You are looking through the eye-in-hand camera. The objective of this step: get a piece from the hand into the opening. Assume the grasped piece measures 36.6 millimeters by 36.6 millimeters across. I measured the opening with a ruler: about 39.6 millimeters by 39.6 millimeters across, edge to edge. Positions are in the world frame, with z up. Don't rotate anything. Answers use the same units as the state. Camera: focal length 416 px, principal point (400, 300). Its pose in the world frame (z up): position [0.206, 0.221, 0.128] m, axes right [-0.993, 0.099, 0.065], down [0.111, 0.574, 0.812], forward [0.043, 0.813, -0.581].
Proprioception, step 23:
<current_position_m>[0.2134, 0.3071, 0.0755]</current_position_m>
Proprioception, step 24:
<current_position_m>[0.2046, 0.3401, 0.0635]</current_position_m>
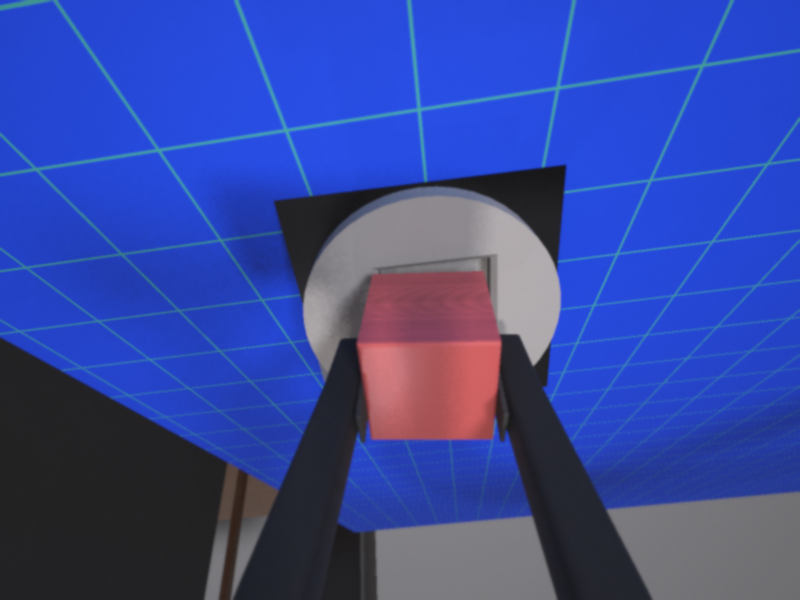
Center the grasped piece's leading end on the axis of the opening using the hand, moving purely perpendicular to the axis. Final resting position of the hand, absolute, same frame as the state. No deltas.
[0.2008, 0.3432, 0.0648]
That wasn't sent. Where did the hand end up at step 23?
[0.2134, 0.3071, 0.0755]
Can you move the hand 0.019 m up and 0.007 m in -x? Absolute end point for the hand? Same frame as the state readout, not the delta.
[0.1976, 0.3401, 0.0825]
